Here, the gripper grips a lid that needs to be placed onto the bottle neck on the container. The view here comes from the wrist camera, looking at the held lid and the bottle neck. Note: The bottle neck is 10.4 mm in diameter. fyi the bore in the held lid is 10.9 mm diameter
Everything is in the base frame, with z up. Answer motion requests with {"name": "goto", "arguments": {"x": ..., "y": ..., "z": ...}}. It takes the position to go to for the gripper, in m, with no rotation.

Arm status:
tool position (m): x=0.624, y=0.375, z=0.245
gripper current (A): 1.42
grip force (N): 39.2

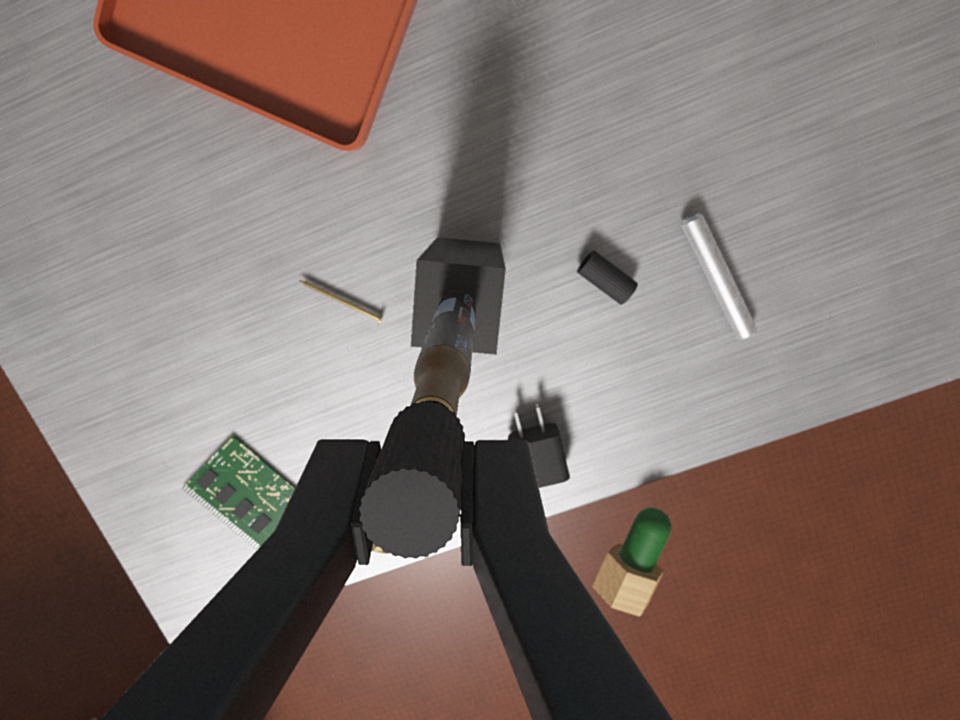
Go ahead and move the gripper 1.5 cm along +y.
{"name": "goto", "arguments": {"x": 0.624, "y": 0.390, "z": 0.245}}
